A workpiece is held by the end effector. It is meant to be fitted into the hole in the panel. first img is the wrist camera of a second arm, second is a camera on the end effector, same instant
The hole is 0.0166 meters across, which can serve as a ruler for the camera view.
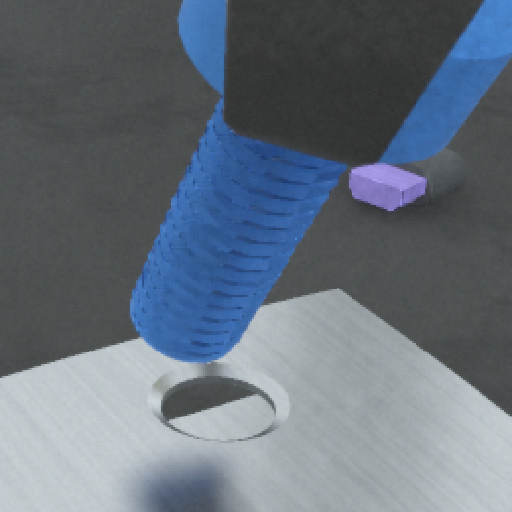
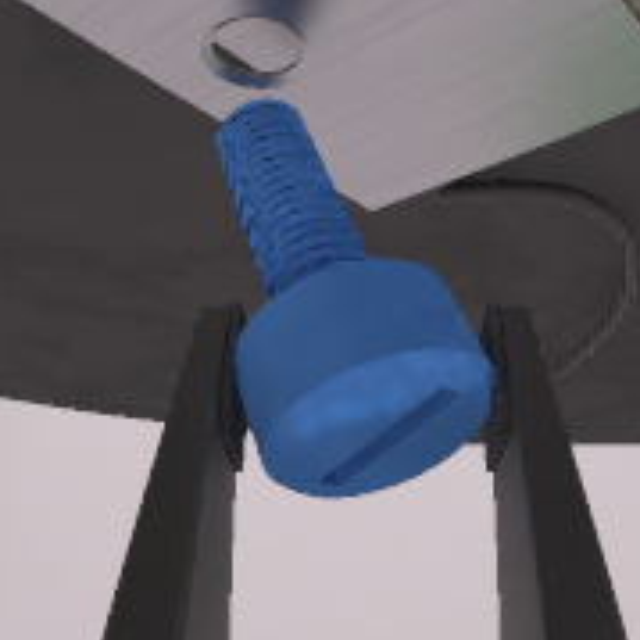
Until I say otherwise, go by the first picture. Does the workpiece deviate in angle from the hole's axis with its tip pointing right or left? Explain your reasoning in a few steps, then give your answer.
Tip at (184, 318)
30 mm back along its center line: (263, 167)
If it were straight, that would be at (195, 109)
The difference has a component of 71.1 px right
At about 8.68 px/mm, that's 71.1 / 8.68 = 8.2 mm
Its back end leans asin(8.2 / 30) = 16° that way, so its tip points left
Answer: left
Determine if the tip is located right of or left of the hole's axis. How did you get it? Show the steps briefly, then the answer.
Tip at (184, 318), hole at (219, 400)
Gap along the axis ≈ 13.5 mm
Pushed straight in, it lands at (180, 400)
Its miss has a component of 38.5 px left
Scale that way ≈ 7.03 px/mm
Offset = 38.5 / 7.03 = 5.5 mm
Answer: left
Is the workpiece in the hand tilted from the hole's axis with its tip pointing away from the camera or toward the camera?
away
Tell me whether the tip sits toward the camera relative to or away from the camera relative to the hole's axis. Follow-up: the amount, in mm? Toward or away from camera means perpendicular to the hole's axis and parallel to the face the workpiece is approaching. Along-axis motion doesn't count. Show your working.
The first picture: tip at (184, 318), hole at (219, 400)
The second picture: tip at (260, 134), hole at (256, 54)
Let g be the gap along the axis, d the offset away from the first picture's camera, and s the offset to the right in the first picture
s ≈ -5.5 mm
In the first picture it looks 10.7 mm out along the axis: 0.83 g + 0.56 d + 0.01 s = 10.7
In the second picture it looks 2.1 mm across the axis (right is positive): -0.97 d - 0.26 s = 2.1
Solving: g = 13.4 mm, d = -0.7 mm
Answer: 0.7 mm toward
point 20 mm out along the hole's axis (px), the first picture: (228, 276)
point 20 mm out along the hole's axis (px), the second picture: (247, 149)
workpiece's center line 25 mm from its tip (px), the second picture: (299, 231)
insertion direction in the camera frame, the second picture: [0.00, -0.83, 0.55]
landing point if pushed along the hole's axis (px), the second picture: (265, 72)
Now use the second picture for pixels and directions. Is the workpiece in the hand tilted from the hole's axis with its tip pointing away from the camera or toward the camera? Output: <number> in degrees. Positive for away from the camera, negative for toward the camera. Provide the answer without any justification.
21
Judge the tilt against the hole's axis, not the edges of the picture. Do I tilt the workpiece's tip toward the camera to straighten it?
Yes.
